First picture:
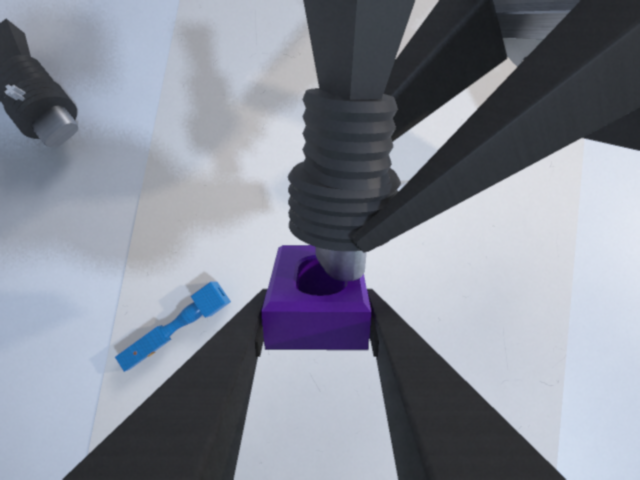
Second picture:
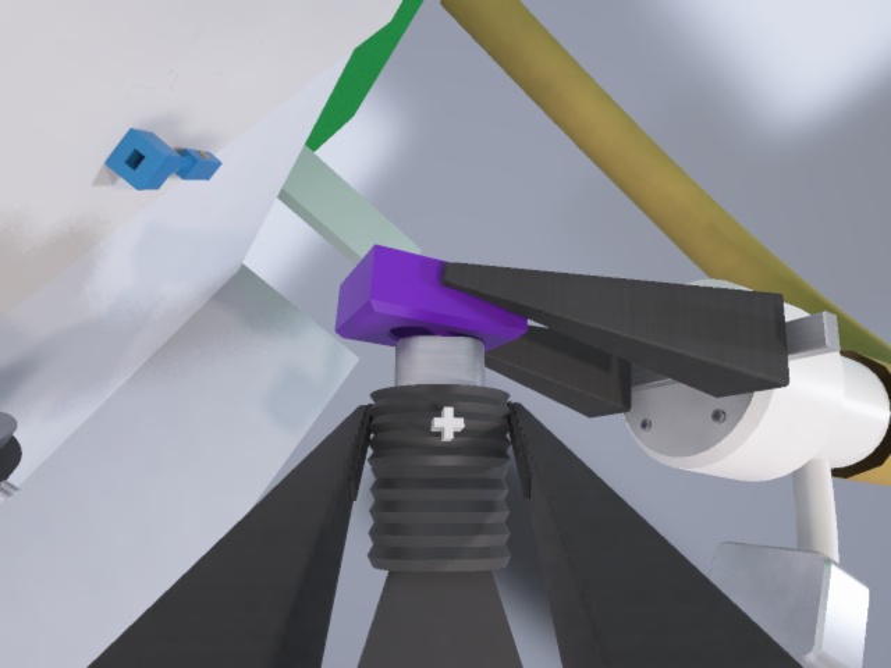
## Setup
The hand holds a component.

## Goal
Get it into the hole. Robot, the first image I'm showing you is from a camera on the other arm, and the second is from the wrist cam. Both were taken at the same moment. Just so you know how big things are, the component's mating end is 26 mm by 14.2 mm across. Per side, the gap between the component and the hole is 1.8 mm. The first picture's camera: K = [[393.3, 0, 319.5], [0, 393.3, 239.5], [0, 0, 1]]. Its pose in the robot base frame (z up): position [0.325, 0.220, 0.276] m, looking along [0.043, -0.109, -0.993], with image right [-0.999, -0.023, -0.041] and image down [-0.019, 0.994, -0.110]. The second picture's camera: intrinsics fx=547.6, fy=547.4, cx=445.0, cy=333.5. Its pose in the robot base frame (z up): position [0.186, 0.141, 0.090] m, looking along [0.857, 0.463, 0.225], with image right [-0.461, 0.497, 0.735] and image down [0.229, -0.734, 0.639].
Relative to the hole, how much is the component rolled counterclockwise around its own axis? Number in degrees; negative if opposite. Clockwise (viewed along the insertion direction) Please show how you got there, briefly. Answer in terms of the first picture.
Across its leading end, its midline runs from [322, 266] to [355, 260]
Matched to the hole, that would run from [321, 263] to [357, 264]
So it's rolled about 20° counterclockwise
Answer: 20
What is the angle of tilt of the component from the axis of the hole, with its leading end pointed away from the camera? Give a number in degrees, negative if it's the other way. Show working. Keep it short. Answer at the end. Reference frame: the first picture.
If it were straight, the component would be seen about 62° from end-on
It's seen about 60° from end-on
Its back end leans 62 - 60 = 2° closer to the camera, so its leading end points farther from the camera
Answer: 2
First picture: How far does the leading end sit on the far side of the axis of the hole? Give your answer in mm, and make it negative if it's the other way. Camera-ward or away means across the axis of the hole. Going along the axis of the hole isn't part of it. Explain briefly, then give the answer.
The first picture: leading end at [339, 263], hole at [320, 273]
The second picture: leading end at [440, 342], hole at [436, 339]
Let g be the gap along the axis, d the offset away from the first picture's camera, and s the offset to the right in the first picture
s ≈ 7.0 mm
In the first picture it looks 3.6 mm out along the axis: 0.87 g + 0.49 d - 0.01 s = 3.6
In the second picture it looks 1.1 mm across the axis (right is positive): -0.91 d + 0.42 s = 1.1
Solving: g = 3.1 mm, d = 2.0 mm
Answer: 2.0
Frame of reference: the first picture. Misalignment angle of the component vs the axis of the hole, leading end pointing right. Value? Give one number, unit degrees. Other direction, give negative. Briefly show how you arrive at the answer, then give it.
Leading end at [339, 263]
50 mm back along its center line: [346, 128]
If it were straight, that would be at [342, 127]
The difference has a component of 3.8 px right
At about 3.1 px/mm, that's 3.8 / 3.1 = 1.2 mm
Its back end leans asin(1.2 / 50) = 1° that way, so its leading end points left
Answer: -1
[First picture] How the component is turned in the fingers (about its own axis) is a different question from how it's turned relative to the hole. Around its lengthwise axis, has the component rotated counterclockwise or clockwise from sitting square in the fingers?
clockwise
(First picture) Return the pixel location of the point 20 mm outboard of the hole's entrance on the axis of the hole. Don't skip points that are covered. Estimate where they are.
[320, 223]
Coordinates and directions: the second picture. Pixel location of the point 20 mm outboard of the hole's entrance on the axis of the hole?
[432, 403]
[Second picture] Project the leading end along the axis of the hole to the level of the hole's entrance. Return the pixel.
[440, 332]
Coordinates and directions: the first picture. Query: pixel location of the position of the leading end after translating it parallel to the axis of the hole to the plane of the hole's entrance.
[339, 270]
